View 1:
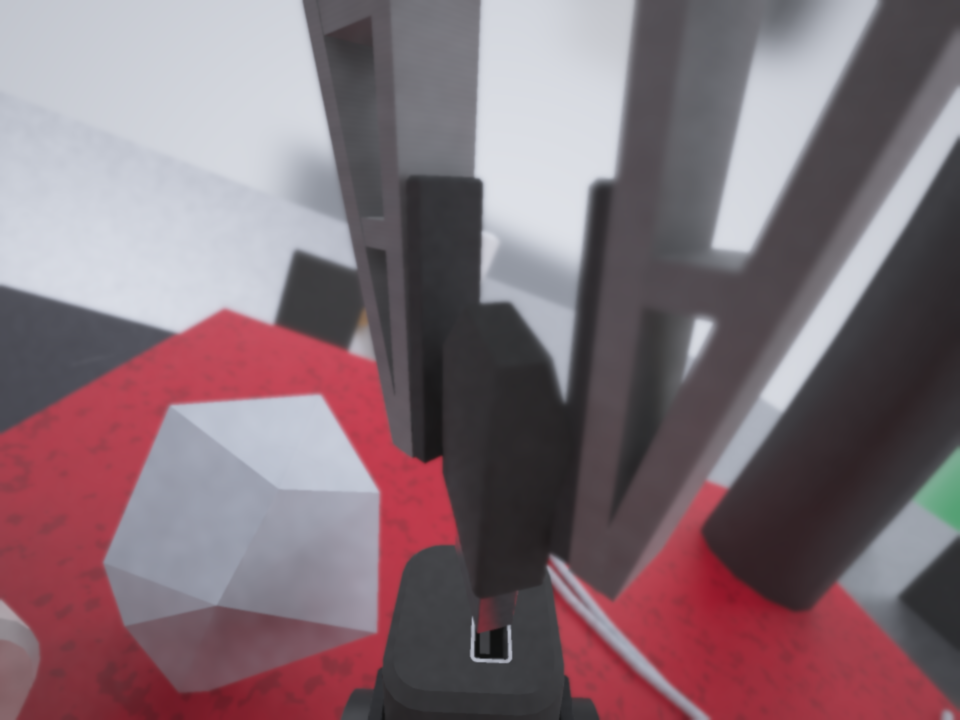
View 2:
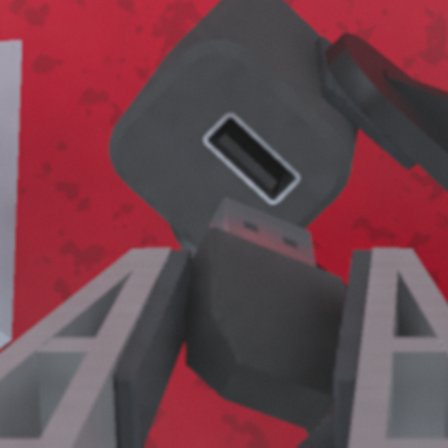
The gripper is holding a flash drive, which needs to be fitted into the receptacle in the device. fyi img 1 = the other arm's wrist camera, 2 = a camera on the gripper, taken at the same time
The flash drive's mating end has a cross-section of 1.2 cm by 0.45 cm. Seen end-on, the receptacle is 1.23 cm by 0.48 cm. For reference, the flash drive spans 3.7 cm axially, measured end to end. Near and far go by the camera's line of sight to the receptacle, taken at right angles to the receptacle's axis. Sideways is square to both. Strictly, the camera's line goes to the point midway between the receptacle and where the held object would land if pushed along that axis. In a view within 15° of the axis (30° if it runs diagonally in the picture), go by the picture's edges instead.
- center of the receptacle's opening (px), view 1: (491, 619)
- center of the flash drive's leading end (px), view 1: (481, 582)
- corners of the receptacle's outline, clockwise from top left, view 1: (476, 584), (505, 585), (508, 660), (473, 658)
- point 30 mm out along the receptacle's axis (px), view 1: (500, 445)
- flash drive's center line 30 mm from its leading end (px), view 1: (499, 396)
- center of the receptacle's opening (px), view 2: (251, 158)
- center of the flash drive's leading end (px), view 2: (260, 228)
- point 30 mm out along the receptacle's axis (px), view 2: (219, 242)
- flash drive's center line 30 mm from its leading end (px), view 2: (273, 360)
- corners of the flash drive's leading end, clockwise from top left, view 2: (224, 195), (311, 231), (295, 260), (208, 225)
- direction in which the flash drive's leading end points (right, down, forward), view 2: [-0.16, -0.34, 0.93]
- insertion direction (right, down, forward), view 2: [0.00, -0.22, 0.97]
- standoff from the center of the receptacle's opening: 12.8 mm
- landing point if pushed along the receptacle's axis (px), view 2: (271, 193)
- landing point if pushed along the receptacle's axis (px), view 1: (478, 652)

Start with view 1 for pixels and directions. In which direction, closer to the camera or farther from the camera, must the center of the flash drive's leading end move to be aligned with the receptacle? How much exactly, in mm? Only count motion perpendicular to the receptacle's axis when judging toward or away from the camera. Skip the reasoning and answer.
farther, 5.2 mm

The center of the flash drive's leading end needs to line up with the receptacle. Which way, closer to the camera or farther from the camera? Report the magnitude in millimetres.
farther, 5.2 mm

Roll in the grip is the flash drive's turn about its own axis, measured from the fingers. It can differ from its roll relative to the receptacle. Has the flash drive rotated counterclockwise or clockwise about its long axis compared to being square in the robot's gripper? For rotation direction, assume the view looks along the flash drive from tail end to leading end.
clockwise

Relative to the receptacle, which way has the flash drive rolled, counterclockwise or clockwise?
counterclockwise

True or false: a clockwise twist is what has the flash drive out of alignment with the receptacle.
False

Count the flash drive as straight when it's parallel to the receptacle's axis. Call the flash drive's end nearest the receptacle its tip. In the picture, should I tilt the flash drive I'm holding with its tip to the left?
No

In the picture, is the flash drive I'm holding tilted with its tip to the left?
Yes

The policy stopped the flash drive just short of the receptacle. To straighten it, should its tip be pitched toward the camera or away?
Its tip should be pitched toward the camera.

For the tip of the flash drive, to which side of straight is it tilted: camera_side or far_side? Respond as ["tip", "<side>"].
["tip", "far_side"]

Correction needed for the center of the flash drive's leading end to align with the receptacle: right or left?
right

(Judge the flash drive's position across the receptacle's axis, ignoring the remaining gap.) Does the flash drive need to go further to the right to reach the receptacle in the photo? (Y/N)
Y

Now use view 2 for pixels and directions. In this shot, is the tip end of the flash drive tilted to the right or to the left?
It's tilted to the left.

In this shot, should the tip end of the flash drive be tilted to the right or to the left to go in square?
It should be tilted to the right.

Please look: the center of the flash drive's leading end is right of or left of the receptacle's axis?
right

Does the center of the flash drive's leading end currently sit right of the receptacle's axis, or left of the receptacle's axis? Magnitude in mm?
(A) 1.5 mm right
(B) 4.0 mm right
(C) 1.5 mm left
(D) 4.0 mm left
B

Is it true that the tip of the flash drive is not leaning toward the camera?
No

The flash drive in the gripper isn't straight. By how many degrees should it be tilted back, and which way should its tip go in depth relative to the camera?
3°, tip away from the camera
